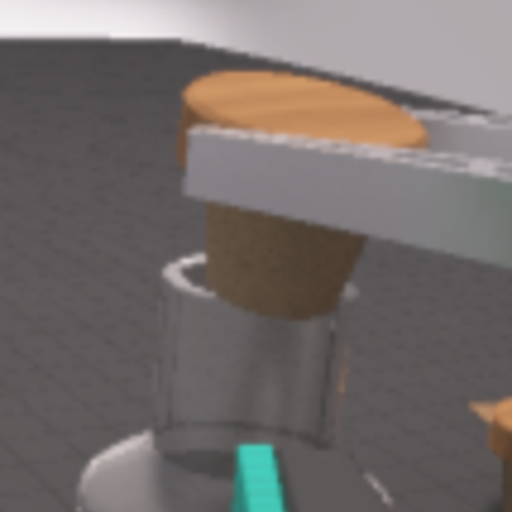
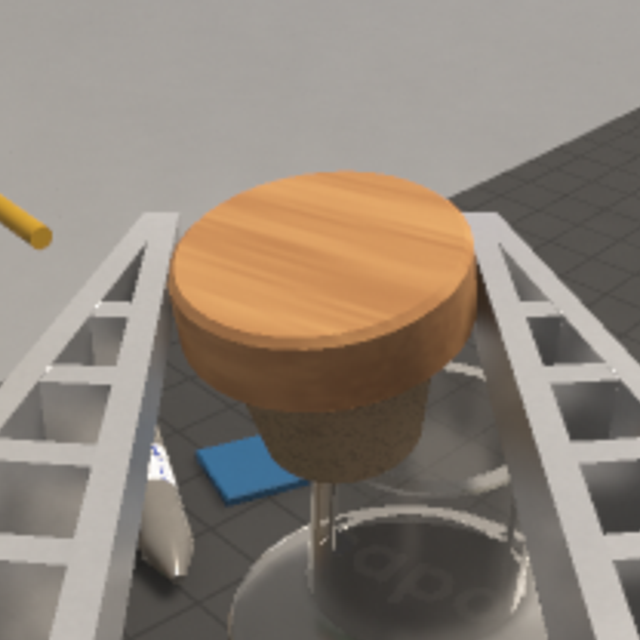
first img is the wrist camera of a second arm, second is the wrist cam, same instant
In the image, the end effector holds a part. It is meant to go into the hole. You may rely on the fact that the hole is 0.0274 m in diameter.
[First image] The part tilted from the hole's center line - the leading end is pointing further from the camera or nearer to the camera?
further

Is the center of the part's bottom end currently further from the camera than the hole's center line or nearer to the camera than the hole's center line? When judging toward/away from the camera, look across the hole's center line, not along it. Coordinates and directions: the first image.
nearer

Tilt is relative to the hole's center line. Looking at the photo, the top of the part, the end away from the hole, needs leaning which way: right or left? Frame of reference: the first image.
left

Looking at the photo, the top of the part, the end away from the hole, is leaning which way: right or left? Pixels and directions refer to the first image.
right
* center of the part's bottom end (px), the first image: [272, 288]
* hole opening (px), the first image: [260, 278]
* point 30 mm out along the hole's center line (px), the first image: [276, 103]
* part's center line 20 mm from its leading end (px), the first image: [296, 172]
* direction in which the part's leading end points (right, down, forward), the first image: [-0.12, 0.86, 0.49]
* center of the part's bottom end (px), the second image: [343, 428]
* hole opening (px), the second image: [431, 421]
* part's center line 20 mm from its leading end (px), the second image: [327, 314]
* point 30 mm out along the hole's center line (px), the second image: [446, 233]
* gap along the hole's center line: 2.0 mm
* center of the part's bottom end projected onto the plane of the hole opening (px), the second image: [342, 439]
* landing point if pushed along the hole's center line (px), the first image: [271, 300]
